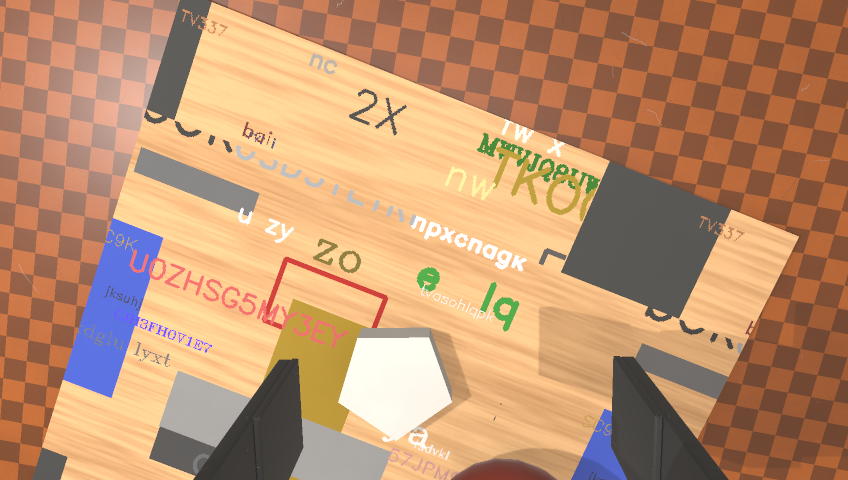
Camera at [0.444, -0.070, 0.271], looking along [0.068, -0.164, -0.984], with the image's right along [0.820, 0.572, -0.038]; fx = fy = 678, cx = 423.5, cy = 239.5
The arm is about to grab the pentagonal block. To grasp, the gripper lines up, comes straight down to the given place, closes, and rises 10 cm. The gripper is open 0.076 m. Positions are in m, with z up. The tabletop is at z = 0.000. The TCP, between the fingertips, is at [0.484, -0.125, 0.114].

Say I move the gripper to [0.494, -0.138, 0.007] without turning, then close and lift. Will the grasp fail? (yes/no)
yes

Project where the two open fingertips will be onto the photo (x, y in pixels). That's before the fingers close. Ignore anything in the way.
[361, 333] and [549, 331]

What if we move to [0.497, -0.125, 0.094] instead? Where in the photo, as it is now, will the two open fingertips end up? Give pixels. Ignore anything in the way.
[357, 399] and [633, 397]

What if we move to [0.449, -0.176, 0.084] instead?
[133, 427] and [385, 426]

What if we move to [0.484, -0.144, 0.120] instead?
[254, 472] and [567, 471]

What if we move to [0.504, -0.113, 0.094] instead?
[401, 378] and [680, 376]
